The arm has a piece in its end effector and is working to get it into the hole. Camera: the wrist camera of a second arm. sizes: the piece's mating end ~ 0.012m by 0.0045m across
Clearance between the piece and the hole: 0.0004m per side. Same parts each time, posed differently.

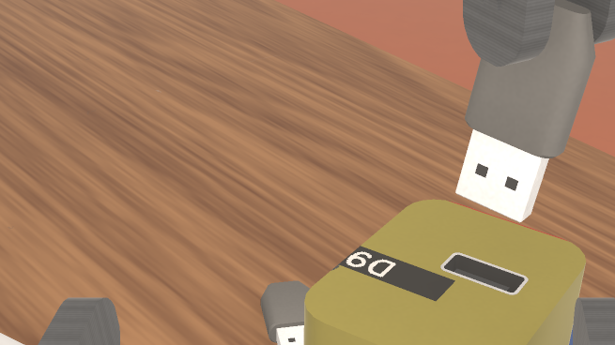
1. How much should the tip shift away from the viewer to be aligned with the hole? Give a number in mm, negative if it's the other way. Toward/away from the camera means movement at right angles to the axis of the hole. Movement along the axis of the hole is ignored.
-3.7
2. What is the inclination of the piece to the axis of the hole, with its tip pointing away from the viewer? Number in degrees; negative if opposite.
-4
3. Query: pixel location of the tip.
(492, 204)
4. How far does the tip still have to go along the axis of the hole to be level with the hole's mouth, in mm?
11.0 mm

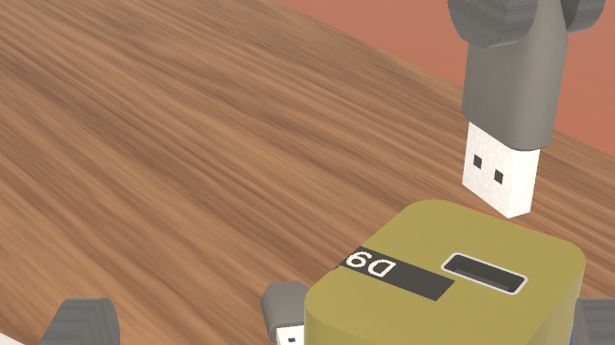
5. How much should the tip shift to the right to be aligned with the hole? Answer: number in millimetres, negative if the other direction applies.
-0.1
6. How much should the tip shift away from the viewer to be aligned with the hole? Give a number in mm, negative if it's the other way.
0.1
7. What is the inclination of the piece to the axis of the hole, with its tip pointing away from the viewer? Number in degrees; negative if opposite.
0
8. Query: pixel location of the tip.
(495, 198)
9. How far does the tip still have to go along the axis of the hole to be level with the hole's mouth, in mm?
14.2 mm
